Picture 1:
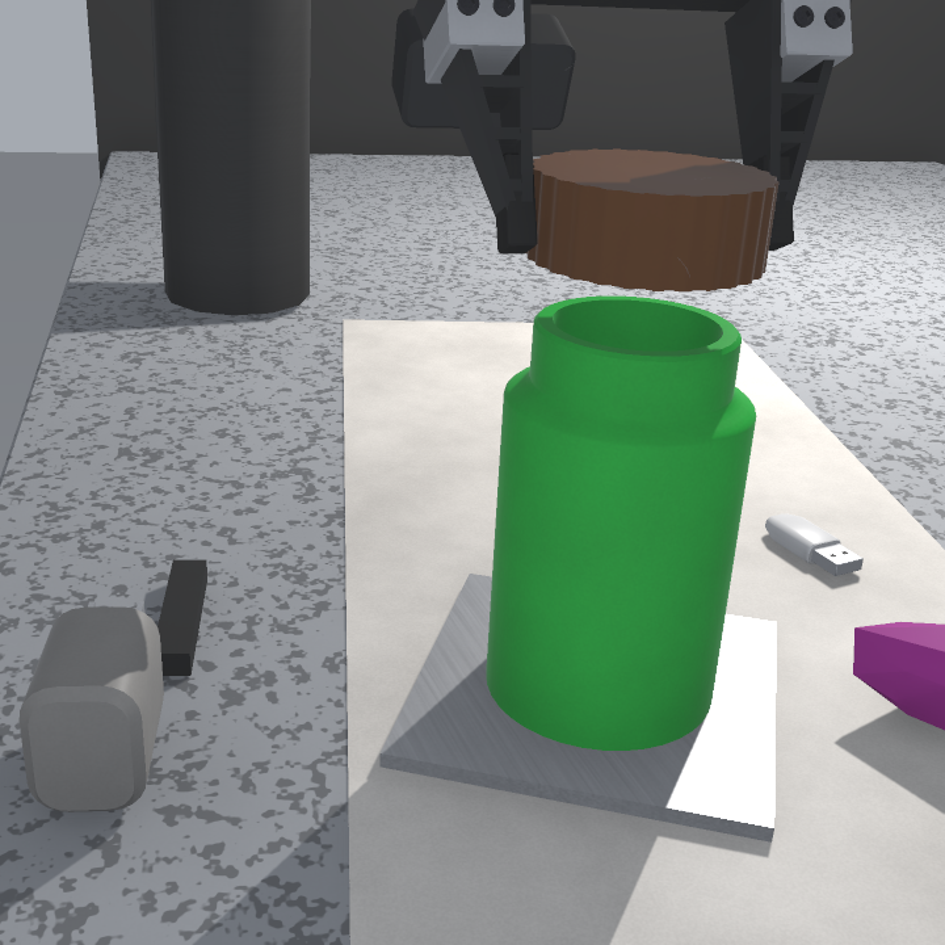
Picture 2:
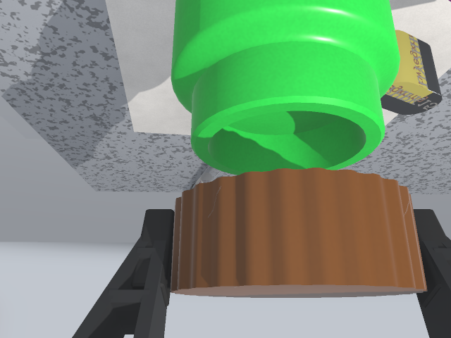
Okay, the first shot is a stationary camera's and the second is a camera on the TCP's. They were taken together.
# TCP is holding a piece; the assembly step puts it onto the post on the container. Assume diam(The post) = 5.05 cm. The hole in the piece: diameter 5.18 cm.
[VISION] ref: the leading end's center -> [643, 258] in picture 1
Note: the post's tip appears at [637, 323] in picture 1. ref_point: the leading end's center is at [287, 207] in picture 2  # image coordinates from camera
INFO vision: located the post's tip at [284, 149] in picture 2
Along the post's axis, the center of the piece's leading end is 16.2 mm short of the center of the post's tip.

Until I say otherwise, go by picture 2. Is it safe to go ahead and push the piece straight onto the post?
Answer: Yes. It's lined up and straight, so push it straight on.
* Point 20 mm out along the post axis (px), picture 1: [646, 242]
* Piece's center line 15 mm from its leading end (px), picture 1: [650, 195]
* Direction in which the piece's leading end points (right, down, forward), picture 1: [-0.05, 0.91, 0.41]
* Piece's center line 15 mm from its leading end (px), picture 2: [290, 268]
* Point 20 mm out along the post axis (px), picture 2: [289, 222]
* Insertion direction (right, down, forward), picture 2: [0.00, -0.94, 0.35]
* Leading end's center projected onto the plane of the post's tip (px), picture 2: [284, 149]
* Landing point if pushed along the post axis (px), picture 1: [636, 324]
